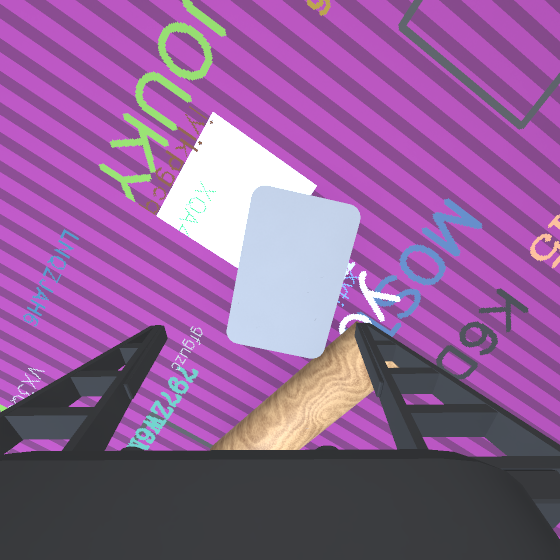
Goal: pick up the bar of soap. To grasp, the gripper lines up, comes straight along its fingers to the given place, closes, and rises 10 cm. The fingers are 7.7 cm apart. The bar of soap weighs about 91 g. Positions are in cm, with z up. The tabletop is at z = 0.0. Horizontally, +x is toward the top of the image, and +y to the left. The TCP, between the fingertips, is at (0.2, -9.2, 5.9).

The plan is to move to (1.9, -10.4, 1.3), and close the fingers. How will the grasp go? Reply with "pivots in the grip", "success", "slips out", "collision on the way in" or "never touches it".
success

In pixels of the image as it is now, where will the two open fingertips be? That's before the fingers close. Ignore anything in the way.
(219, 269) and (357, 267)

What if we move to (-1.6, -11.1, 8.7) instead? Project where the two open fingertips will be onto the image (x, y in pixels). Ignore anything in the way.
(191, 420) and (433, 418)
